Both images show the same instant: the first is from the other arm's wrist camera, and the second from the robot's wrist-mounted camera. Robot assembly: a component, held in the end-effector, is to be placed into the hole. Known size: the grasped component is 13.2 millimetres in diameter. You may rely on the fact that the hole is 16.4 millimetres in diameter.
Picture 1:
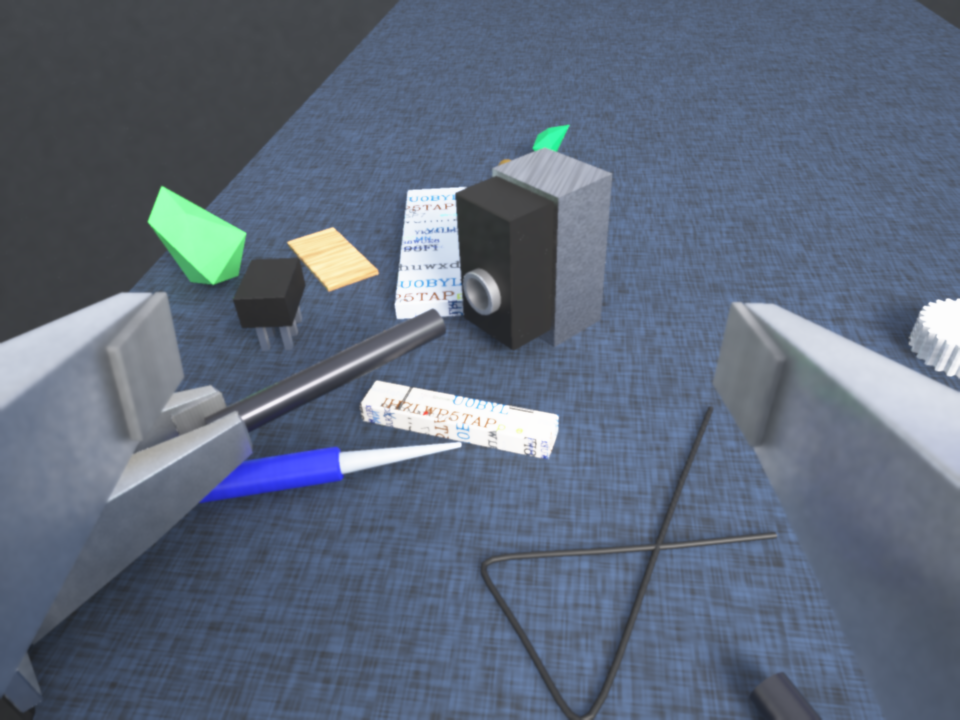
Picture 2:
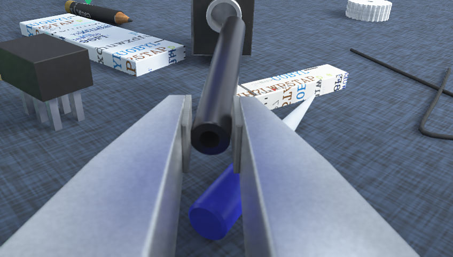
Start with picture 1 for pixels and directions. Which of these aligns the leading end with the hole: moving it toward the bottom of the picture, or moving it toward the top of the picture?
Up
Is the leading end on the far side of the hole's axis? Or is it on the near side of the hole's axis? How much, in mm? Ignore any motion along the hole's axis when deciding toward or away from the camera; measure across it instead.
4 mm to the near side
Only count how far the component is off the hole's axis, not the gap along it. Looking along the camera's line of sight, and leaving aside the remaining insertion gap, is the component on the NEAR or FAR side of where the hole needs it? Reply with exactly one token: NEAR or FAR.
NEAR
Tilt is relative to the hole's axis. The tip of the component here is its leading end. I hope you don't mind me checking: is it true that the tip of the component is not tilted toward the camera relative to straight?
No
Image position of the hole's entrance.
(477, 294)
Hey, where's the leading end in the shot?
(438, 321)
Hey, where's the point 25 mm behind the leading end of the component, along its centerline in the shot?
(389, 345)
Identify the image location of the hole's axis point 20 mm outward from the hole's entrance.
(443, 311)
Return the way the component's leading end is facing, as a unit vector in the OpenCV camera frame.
[0.83, -0.44, 0.36]
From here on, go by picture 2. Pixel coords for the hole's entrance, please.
(223, 16)
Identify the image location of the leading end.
(233, 27)
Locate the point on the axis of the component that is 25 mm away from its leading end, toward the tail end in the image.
(229, 44)
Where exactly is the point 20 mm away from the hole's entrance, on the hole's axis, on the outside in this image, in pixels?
(224, 24)
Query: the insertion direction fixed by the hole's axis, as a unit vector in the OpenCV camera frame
[-0.03, -0.50, 0.87]
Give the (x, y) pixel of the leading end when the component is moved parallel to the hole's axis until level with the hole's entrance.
(231, 16)
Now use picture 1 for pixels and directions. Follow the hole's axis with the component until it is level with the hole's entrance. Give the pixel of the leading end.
(483, 298)
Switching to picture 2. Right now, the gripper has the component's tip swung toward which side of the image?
Right
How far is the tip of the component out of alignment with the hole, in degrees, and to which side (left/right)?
7 degrees, right
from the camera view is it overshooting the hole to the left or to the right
to the right
